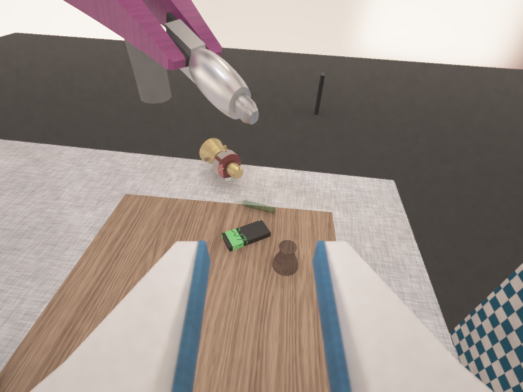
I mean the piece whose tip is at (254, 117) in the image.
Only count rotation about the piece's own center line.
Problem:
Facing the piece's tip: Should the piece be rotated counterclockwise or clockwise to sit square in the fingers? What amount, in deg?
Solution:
Clockwise, 9°
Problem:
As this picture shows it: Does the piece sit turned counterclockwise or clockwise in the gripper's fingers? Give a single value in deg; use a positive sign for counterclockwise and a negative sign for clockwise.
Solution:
9
